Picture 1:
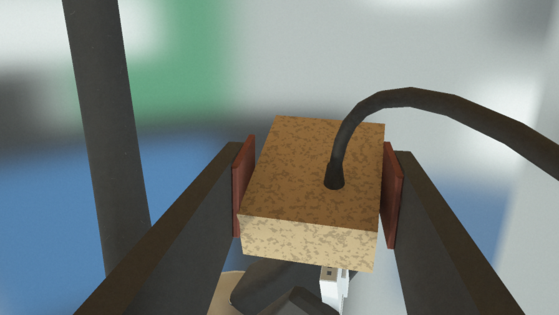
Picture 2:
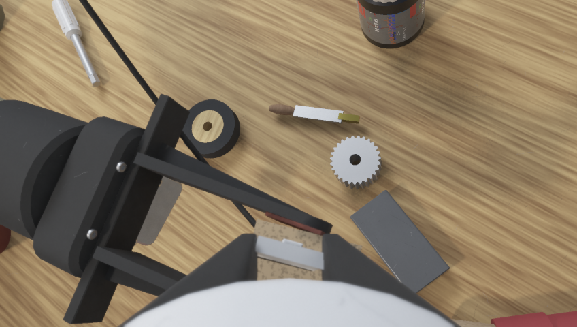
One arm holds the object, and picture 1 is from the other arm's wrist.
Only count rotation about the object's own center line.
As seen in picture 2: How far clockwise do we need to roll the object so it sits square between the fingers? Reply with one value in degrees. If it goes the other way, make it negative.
-14.3
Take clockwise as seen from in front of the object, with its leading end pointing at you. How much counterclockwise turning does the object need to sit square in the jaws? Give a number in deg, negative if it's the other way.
-14.3
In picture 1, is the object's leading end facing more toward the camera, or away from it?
toward
